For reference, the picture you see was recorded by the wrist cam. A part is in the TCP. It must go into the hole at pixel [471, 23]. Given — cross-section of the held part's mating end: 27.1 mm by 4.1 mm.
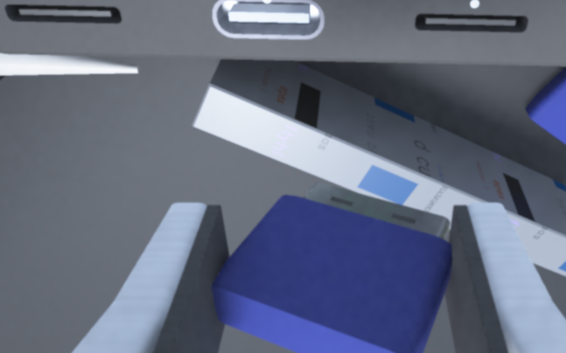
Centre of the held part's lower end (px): (378, 206)
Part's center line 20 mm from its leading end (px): (333, 282)
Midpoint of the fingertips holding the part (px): (338, 246)
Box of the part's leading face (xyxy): [313, 179, 451, 234]
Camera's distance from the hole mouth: 13.4 cm
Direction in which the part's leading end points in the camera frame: [0.39, -0.51, 0.77]
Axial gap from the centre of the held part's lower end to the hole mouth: 47.1 mm
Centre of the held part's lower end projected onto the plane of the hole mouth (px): (372, 84)
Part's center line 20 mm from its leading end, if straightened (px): (383, 292)

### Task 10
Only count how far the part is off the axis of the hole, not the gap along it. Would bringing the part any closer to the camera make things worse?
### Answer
No

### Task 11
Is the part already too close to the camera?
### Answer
No

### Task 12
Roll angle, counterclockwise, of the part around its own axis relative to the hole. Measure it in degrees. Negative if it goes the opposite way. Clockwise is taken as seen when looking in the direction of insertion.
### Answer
1

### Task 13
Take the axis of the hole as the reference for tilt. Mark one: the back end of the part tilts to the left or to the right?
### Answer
left

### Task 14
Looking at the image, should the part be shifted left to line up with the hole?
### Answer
No

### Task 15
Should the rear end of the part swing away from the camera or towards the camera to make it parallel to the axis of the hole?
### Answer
Away

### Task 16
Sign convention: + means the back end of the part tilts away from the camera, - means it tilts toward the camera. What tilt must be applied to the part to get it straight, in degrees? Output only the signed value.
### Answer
+8

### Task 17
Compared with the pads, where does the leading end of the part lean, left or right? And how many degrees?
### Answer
23° right
